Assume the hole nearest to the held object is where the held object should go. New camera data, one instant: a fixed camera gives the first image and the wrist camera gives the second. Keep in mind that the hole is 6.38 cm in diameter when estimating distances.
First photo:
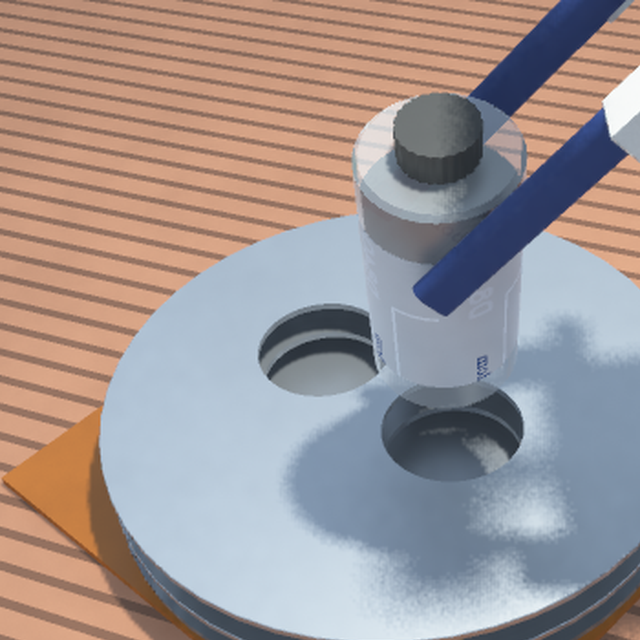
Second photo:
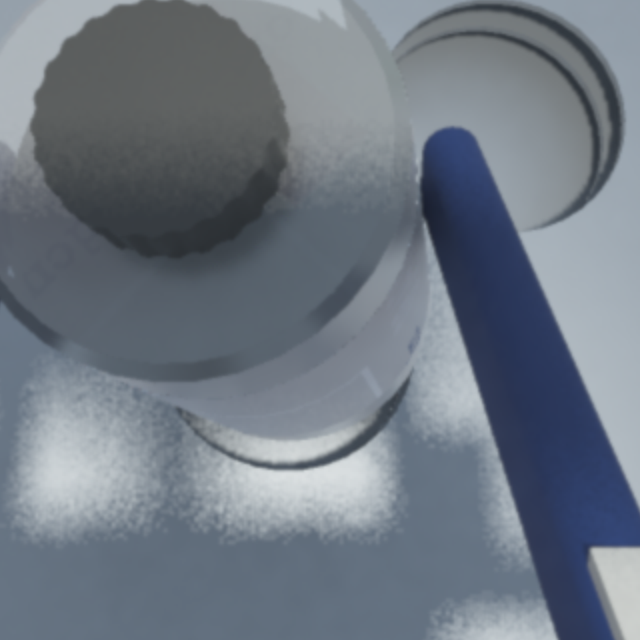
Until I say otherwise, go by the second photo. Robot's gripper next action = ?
Swing the held object's back end 10° right, pivoting on its lower end. Then slide it straight in.
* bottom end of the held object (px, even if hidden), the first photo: [445, 351]
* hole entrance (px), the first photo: [452, 427]
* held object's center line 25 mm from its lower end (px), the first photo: [444, 313]
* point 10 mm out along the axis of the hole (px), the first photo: [451, 411]
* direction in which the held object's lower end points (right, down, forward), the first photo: [0.06, 0.46, 0.89]
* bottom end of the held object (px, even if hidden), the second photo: [287, 298]
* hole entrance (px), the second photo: [285, 338]
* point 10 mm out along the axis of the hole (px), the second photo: [287, 332]
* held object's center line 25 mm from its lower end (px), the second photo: [270, 275]
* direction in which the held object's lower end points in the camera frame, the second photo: [0.21, 0.26, 0.94]
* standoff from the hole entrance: 47.2 mm
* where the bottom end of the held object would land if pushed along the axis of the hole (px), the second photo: [278, 332]
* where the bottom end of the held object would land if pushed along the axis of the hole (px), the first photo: [449, 430]

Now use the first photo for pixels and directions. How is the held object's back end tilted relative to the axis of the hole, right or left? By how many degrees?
0°
